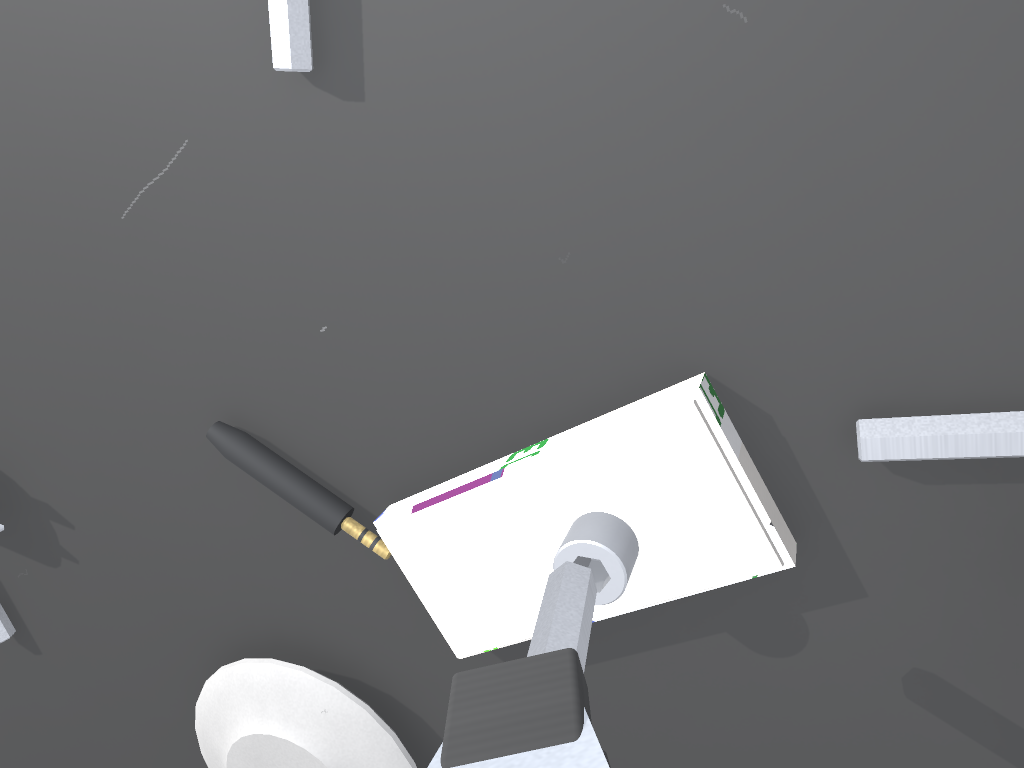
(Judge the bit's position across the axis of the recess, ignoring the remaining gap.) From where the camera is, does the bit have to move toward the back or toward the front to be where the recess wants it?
back
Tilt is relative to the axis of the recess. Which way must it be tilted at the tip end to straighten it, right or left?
right
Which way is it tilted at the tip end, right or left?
left
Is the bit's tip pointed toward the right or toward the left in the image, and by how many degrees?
Toward the left, 8°
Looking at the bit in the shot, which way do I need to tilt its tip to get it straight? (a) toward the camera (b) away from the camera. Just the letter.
a
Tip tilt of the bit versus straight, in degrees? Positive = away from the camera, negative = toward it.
+6°
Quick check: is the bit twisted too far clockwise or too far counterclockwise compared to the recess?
clockwise
